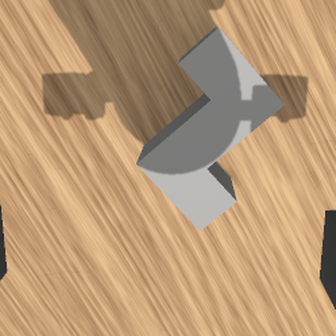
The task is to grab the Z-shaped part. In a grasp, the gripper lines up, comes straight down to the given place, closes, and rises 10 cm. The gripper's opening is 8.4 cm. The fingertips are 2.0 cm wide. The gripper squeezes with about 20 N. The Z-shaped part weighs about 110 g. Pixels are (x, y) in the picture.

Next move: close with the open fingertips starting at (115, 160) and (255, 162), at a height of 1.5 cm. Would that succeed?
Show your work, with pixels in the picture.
Way in: clear.
The fingers overlap it by 1.9 cm from their tips.
Width at the pads: 4.9 cm
Once gripped, the pads press on it about 20° from head-on.
Weight: about 110 g
Center of mass: (207, 127), 2.6 cm horizontally from the middle of where it's gripped
The pads can hold that.
Answer: Yes
